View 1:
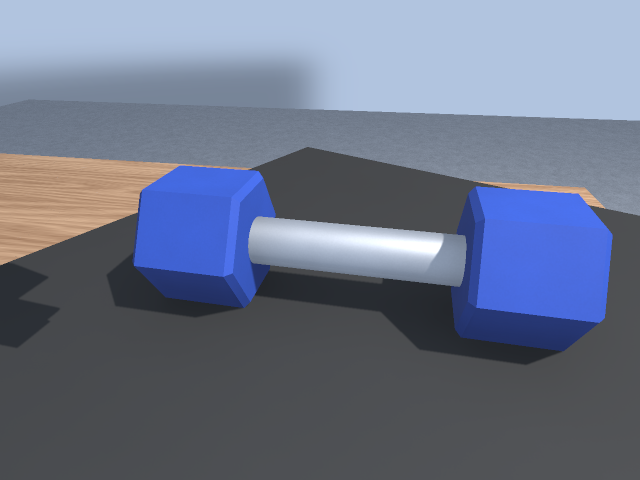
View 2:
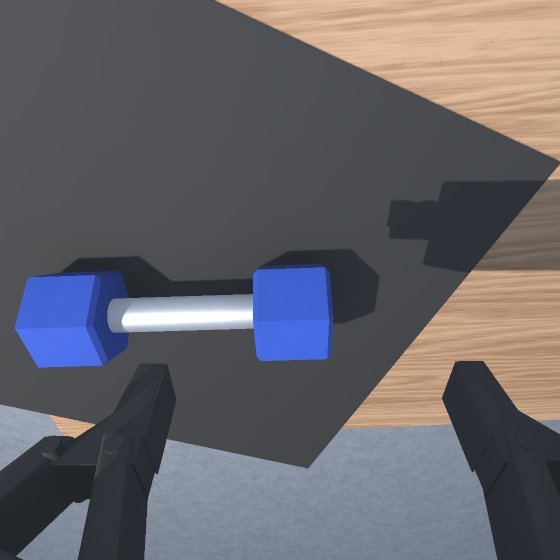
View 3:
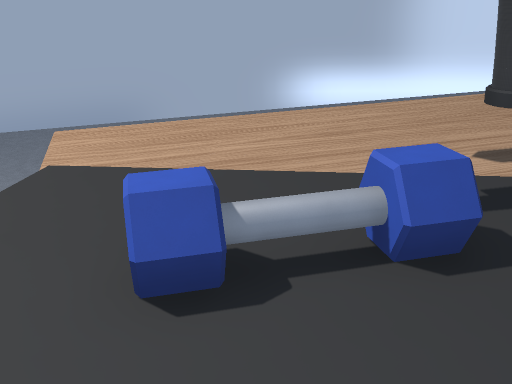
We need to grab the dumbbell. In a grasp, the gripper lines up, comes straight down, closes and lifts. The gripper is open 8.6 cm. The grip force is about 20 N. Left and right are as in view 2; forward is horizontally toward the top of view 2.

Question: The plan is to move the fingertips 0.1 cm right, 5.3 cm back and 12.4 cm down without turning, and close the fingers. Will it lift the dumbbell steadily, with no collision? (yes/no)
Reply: no
